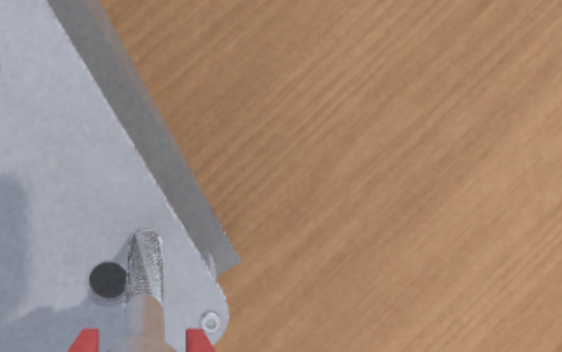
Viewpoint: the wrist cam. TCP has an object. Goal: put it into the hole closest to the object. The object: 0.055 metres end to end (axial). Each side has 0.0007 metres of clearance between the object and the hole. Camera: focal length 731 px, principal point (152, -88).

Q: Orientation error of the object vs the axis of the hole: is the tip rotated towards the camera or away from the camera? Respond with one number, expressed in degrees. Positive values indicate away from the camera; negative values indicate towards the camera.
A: 0.0

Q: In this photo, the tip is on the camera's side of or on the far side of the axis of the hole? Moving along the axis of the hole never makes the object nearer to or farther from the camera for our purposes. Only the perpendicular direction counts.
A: Camera's side
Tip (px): (146, 245)
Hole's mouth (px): (108, 283)
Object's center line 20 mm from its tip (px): (144, 290)
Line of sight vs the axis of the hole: 27.1°
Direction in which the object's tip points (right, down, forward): [0.01, 0.00, 1.00]
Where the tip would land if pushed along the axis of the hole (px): (146, 242)
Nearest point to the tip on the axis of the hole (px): (108, 286)
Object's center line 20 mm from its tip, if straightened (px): (145, 290)
